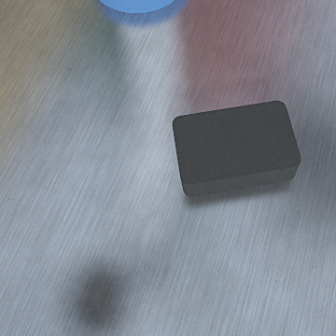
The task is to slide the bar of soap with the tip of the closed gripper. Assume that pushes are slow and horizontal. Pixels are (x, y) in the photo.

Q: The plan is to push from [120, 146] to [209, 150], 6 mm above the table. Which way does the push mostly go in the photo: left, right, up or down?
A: right

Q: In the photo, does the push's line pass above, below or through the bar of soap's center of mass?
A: Through it

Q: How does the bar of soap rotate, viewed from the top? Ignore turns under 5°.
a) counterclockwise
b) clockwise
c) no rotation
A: c
